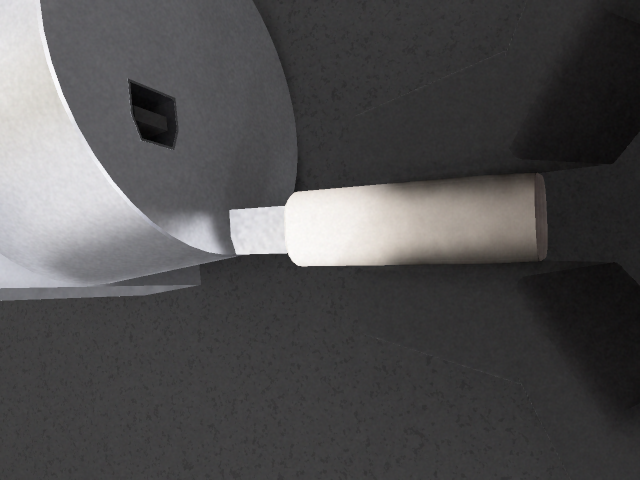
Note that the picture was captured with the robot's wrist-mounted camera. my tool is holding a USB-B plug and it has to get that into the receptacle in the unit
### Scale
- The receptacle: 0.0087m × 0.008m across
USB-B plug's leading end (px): [244, 231]
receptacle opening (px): [155, 116]
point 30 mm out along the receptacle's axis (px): [336, 46]
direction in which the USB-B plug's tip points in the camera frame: [-0.88, 0.03, 0.47]
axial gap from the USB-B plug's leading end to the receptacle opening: 1.7 mm
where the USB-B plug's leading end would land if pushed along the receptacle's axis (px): [236, 233]
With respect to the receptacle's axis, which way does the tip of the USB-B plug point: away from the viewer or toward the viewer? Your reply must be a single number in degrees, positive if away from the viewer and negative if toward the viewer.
3
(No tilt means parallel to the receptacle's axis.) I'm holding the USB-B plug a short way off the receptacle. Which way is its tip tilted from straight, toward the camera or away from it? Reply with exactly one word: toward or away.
away
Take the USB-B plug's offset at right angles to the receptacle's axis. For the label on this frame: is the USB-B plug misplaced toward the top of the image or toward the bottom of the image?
Bottom
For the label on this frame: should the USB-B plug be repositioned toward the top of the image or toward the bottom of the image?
Top
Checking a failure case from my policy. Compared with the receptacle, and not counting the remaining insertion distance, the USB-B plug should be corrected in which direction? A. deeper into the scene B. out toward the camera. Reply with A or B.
B
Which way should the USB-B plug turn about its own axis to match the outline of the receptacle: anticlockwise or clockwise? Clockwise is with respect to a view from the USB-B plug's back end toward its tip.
clockwise
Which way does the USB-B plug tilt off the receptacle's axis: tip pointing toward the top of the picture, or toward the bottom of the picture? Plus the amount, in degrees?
up, 8°
